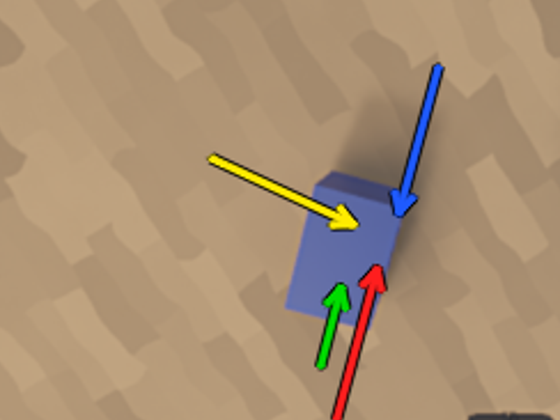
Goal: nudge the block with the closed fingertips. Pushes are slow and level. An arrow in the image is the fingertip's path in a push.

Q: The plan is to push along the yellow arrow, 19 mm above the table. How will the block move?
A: It slides, and turns clockwise by about 45° (seen from above).

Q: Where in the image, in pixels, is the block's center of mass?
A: [350, 247]

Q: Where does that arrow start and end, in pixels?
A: From [212, 158] to [353, 224]
